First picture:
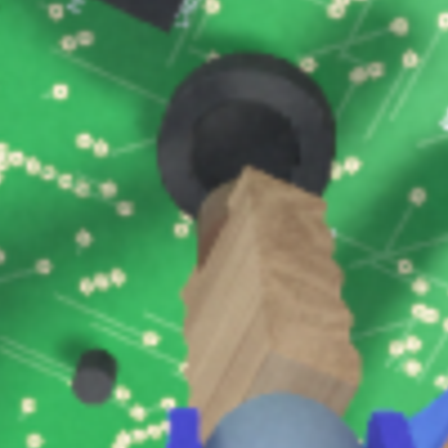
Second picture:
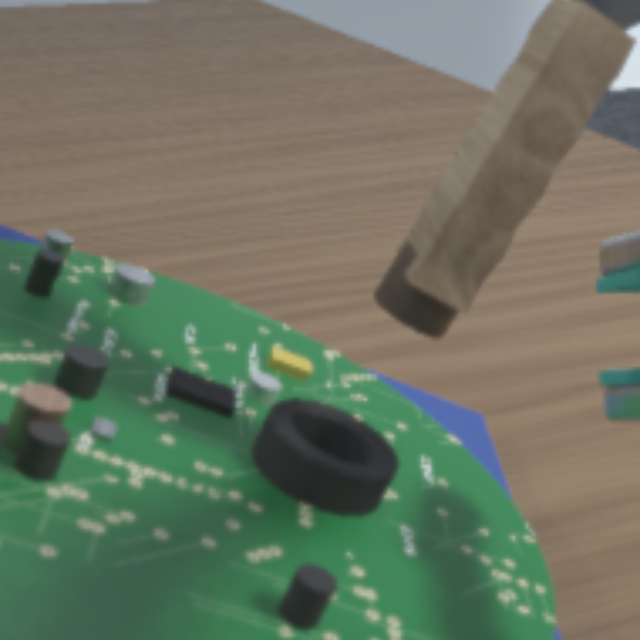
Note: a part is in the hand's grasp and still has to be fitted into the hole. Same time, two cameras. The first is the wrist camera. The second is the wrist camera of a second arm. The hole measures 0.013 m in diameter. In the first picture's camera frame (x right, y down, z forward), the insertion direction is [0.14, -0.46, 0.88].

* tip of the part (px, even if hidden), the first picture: x=249, y=226
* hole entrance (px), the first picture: x=244, y=156
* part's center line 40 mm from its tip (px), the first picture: x=271, y=396
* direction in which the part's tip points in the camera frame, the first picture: [0.02, -0.46, 0.89]
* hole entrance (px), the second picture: x=336, y=435
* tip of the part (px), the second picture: x=407, y=316
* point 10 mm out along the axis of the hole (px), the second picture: x=364, y=379
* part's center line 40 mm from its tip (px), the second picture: x=562, y=68
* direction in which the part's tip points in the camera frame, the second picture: [-0.53, 0.81, 0.26]
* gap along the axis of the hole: 21.1 mm
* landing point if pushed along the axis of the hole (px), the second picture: x=347, y=437
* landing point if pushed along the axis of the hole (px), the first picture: x=262, y=156
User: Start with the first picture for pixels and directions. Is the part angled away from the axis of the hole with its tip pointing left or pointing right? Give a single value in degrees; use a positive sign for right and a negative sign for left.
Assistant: -7
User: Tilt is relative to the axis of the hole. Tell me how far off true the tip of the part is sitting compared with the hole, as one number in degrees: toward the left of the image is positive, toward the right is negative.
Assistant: 7°
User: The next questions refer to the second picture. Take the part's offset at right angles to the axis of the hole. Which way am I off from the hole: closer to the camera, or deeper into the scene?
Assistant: Deeper into the scene.
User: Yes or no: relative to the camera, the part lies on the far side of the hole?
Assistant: Yes
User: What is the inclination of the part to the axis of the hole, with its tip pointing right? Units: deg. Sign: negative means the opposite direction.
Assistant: -5
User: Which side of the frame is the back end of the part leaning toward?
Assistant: Right
